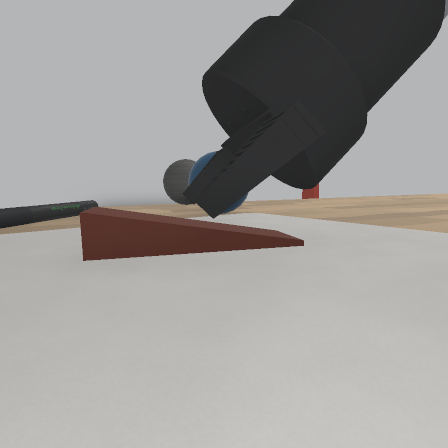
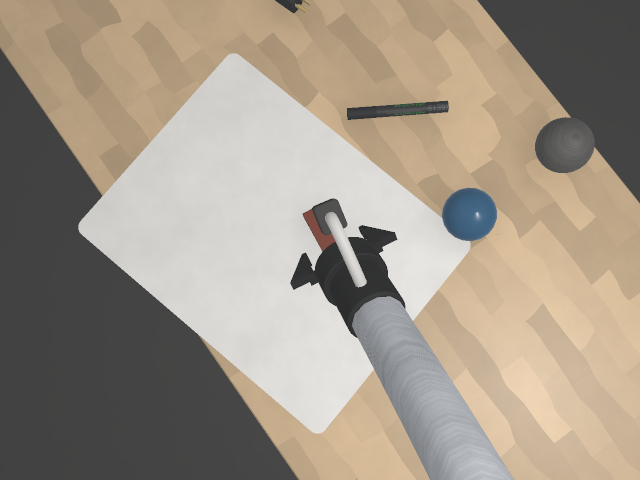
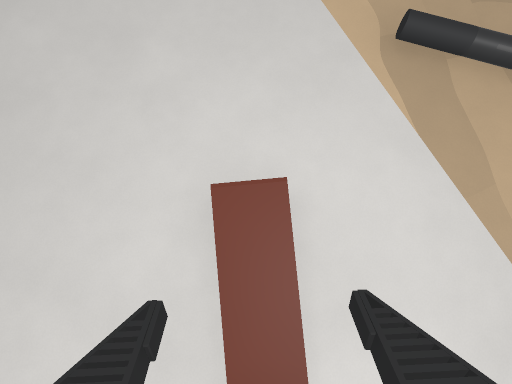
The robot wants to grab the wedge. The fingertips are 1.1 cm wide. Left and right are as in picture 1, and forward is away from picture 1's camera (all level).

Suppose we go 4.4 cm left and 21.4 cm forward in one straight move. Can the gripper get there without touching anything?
No
